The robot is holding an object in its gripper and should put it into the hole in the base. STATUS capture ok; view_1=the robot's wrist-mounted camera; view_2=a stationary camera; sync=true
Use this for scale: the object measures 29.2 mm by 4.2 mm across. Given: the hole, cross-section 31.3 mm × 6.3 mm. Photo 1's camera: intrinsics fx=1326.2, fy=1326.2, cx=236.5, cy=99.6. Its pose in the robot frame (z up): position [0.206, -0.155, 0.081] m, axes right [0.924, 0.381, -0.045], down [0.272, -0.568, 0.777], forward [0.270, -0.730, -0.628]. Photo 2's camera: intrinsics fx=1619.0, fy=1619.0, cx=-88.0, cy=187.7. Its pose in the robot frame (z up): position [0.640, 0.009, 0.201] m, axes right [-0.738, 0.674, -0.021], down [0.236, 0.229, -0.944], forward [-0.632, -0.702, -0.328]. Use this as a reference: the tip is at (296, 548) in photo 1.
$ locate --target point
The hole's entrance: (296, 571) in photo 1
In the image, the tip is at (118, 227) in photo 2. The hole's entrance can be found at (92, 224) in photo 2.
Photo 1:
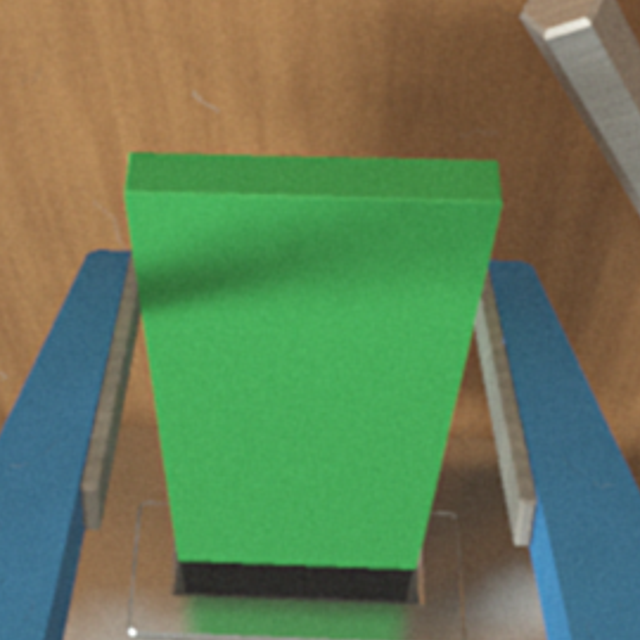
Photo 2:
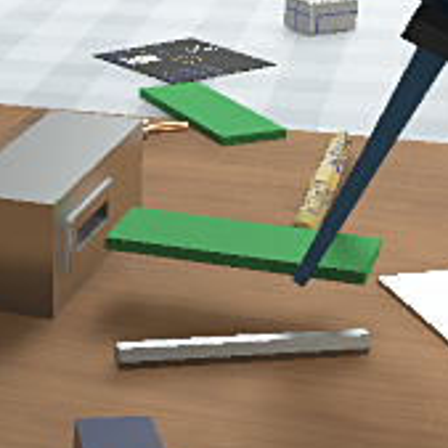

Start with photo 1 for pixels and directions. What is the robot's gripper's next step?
It's lined up and straight, so guide it straight in.
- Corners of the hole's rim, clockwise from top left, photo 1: (177, 542), (417, 551), (419, 600), (173, 591)
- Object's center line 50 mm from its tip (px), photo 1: (304, 352)
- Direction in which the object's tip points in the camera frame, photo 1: [0.02, 0.63, 0.77]
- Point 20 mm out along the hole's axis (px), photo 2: (154, 232)
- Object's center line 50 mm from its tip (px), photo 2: (277, 248)
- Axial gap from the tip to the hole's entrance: 8.4 mm
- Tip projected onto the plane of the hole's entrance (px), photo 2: (93, 224)
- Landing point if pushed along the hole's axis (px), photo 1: (295, 572)
